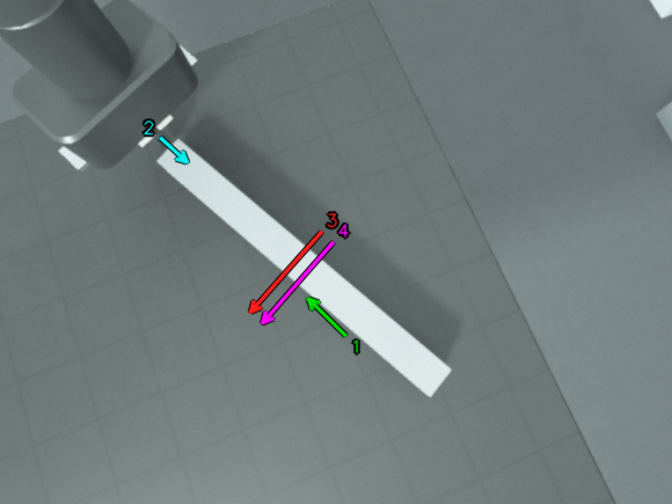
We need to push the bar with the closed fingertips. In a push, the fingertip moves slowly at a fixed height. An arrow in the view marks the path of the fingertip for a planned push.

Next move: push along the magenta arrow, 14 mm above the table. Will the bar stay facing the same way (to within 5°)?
No.
